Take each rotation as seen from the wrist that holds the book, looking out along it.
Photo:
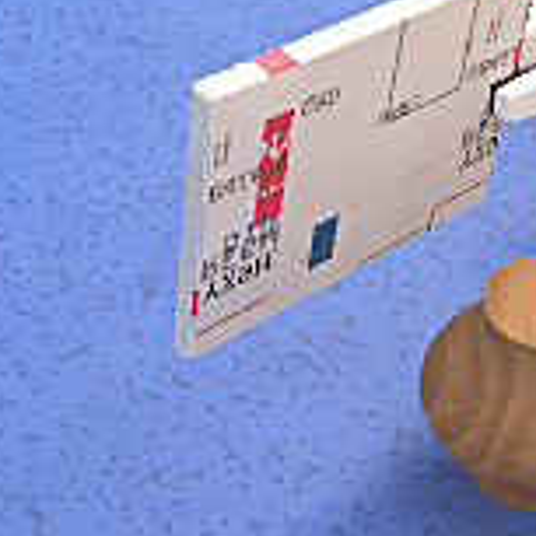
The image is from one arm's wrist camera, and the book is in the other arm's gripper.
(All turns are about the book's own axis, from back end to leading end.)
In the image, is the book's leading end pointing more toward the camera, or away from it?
Toward
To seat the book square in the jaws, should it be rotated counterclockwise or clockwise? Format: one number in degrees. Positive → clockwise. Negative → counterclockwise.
6.8
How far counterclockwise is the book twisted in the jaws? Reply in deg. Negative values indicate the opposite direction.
6.8
